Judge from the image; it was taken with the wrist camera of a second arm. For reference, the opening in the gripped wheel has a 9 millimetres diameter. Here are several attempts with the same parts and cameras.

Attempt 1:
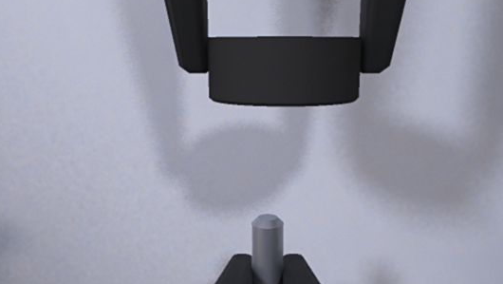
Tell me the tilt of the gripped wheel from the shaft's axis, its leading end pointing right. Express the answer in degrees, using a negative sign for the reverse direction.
0

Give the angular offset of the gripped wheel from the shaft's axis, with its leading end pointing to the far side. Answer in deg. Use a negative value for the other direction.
-4

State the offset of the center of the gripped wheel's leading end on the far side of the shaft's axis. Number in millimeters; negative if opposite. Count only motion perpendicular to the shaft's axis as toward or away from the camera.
-4.8

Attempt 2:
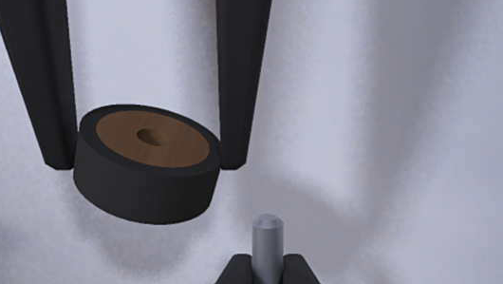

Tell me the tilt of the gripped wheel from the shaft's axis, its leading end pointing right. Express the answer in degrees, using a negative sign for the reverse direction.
-15

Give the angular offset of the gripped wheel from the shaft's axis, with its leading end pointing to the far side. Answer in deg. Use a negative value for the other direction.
15

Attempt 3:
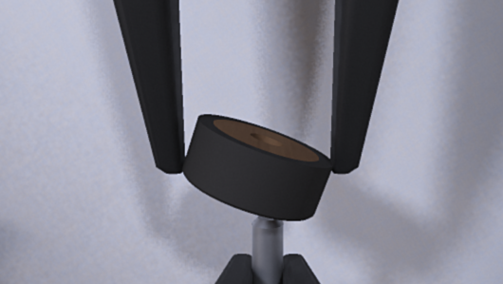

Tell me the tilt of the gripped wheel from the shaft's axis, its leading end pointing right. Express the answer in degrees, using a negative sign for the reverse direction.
-19

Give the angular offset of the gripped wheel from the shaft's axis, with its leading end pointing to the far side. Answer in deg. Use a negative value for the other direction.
-2

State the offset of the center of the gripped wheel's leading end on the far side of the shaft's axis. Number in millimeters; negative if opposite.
-2.8

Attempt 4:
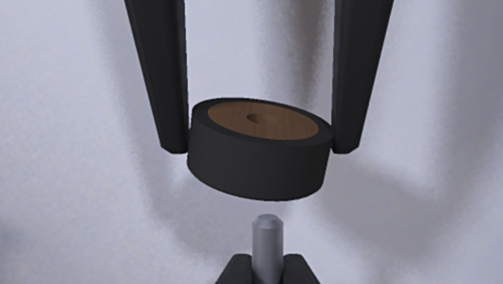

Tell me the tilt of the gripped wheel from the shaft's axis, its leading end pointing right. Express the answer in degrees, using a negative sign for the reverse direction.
-9

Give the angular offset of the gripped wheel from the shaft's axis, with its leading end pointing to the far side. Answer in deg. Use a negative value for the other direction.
7

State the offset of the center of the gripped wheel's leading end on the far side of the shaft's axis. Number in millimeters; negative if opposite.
0.7

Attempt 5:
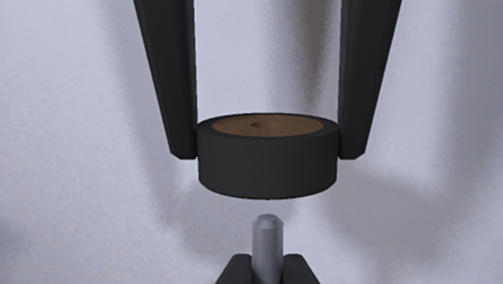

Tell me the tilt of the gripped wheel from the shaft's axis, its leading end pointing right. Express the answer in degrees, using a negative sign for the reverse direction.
0

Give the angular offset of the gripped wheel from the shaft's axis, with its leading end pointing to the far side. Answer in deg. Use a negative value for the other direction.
0

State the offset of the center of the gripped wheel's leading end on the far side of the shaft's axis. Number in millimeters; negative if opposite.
0.0
